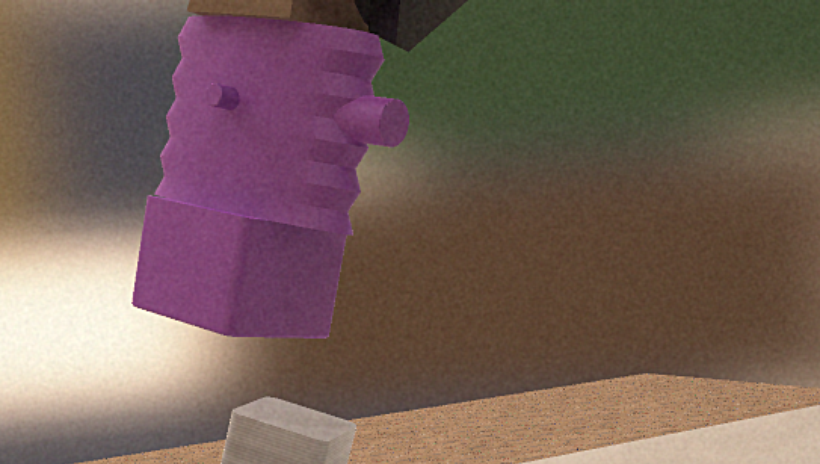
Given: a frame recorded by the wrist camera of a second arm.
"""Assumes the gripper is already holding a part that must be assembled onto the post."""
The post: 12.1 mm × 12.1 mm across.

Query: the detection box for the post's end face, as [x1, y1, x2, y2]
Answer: [228, 395, 359, 442]
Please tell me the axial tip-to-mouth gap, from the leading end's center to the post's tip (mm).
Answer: 10 mm
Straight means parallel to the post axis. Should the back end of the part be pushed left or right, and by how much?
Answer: Right, 3.1°
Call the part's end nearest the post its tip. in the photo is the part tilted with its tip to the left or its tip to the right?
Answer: right
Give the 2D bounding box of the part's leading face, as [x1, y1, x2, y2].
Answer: [126, 305, 332, 339]
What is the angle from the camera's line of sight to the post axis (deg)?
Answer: 75.5°
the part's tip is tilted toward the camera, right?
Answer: yes
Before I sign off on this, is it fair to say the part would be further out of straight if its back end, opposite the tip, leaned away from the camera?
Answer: Yes
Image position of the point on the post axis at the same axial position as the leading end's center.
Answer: (314, 338)
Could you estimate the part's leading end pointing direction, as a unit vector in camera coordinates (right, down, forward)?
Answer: [-0.17, 0.97, 0.16]
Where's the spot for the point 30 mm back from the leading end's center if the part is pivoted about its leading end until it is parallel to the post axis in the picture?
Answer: (288, 54)
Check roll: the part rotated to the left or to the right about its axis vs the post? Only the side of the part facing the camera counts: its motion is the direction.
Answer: Left
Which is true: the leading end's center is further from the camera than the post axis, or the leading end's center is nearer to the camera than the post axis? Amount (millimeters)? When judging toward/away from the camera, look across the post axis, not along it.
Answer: Nearer, 2 mm
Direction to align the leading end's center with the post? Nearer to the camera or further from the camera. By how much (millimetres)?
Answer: Further, 2 mm
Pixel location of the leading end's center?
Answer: (230, 322)
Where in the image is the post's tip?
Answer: (296, 417)
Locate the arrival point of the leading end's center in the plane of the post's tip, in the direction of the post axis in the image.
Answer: (212, 403)
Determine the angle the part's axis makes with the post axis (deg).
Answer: 4.3°
